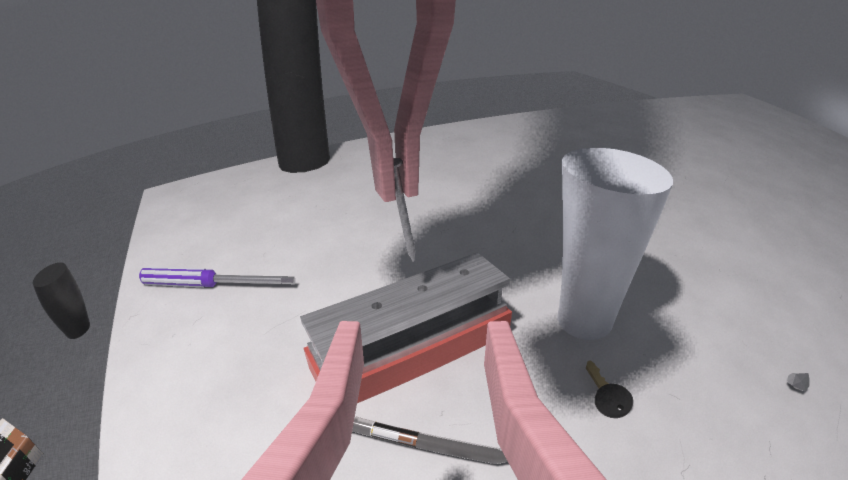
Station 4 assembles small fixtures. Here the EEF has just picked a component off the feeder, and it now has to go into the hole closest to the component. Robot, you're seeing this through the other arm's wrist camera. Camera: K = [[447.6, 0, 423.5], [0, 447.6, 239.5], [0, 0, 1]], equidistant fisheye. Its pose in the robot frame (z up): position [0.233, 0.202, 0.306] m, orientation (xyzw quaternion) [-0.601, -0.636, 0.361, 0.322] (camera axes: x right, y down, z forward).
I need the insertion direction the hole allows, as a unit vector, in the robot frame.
[0.00, 0.00, -1.00]
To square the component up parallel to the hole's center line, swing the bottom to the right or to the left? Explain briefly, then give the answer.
Bottom at (413, 261)
50 mm back along its center line: (396, 179)
If it were straight, that would be at (409, 176)
The difference has a component of 13.5 px to the left
At about 2.08 px/mm, that's 13.5 / 2.08 = 6.5 mm
Its top leans asin(6.5 / 50) = 7° that way, so its bottom points to the right
Answer: left
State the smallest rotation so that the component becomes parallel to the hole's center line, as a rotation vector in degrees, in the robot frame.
[-7, -3, 0]
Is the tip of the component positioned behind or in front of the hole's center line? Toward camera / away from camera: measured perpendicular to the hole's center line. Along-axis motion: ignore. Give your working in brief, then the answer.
Bottom at (413, 261), hole at (422, 288)
Gap along the axis ≈ 19.7 mm
Pushed straight in, it lands at (414, 290)
Its miss has a component of 1.7 px toward the viewer
Scale that way ≈ 1.1 px/mm
Offset = 1.7 / 1.1 = 1.5 mm
Answer: in front
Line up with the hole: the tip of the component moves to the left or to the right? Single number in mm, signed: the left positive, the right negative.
-4.3
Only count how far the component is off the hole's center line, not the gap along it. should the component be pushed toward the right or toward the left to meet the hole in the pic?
toward the right
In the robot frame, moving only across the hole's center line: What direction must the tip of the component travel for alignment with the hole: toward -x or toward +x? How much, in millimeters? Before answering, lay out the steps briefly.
Move to the right ≈ 4.3 mm, along [-0.10, 0.99, 0.00]
Move away from the viewer ≈ 1.5 mm, along [-0.99, -0.10, 0.00]
x: 4.3 × -0.1 + 1.5 × -0.99 = -1.9 mm
Answer: -x, 1.9 mm
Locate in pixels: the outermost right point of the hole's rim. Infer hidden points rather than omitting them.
(427, 288)
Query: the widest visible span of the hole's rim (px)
10 px
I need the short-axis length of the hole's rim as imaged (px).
6 px
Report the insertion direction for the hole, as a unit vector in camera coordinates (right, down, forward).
[0.02, 0.85, 0.53]
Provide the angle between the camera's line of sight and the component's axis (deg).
53°
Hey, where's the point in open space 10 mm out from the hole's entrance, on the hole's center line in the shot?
(422, 274)
